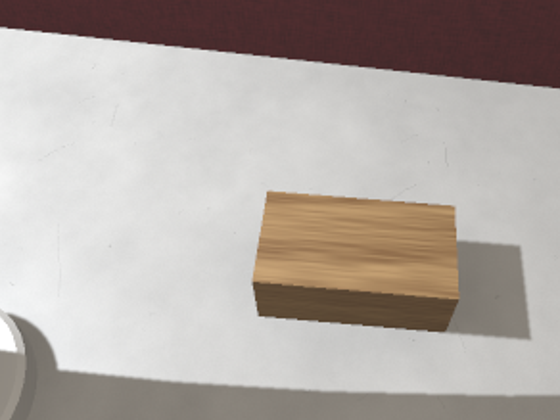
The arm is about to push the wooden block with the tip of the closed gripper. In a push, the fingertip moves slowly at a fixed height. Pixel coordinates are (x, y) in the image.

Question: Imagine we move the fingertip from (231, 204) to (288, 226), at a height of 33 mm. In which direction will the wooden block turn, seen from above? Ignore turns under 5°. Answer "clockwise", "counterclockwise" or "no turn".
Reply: no turn
